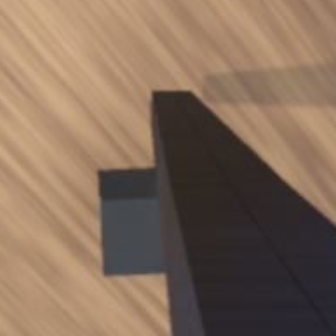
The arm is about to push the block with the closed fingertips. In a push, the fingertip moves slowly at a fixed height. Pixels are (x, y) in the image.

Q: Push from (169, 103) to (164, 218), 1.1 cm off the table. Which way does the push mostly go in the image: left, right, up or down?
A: down

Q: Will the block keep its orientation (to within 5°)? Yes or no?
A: No
